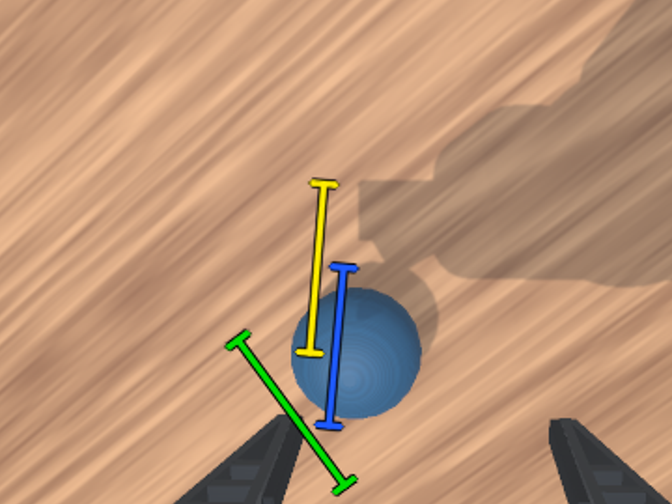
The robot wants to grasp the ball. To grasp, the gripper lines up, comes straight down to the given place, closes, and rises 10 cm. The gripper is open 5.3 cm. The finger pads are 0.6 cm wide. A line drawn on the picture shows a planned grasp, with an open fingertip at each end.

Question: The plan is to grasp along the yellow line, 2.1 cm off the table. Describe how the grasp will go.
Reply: A finger hits the ball on the way in.
